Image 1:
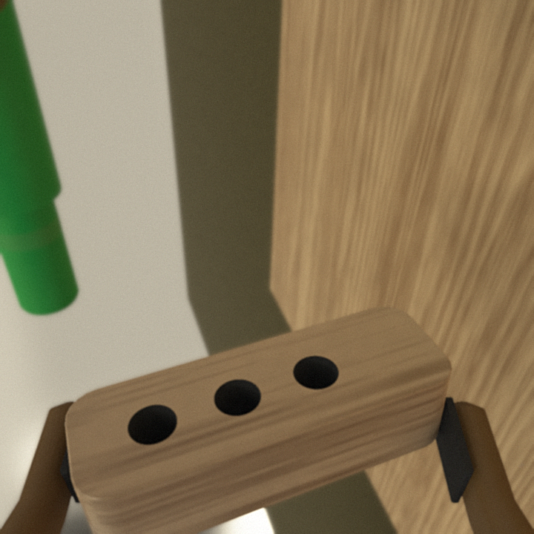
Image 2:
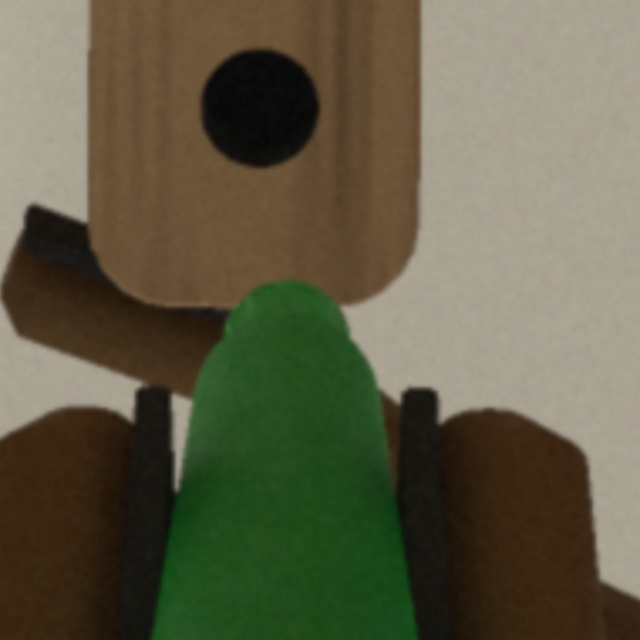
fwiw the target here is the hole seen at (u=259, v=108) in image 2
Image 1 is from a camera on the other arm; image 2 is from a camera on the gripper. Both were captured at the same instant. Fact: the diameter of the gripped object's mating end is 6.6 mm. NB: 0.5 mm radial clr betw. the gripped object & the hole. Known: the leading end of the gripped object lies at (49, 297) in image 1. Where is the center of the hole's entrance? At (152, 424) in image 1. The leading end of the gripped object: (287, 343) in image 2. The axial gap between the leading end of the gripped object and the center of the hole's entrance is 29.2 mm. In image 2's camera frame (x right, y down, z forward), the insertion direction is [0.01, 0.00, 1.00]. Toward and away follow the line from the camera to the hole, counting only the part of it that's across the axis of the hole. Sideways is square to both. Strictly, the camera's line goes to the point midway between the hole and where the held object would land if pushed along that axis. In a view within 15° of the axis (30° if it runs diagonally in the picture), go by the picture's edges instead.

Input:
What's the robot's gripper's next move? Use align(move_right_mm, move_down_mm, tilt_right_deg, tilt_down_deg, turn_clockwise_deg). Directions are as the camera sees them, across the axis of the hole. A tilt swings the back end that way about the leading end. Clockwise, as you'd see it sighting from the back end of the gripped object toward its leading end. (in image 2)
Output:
align(-2.1, -7.8, -1, 1, 0)
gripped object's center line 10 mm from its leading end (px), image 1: (26, 224)
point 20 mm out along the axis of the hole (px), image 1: (128, 326)
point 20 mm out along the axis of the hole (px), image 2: (250, 161)
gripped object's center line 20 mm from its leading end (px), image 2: (286, 444)
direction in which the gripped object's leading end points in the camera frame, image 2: [0.00, 0.02, 1.00]
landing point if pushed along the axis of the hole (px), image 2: (293, 232)
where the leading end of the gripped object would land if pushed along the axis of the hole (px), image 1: (102, 452)

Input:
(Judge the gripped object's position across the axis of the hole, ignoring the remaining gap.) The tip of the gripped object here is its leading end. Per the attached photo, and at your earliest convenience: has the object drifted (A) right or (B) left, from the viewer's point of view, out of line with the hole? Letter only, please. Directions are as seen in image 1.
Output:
B
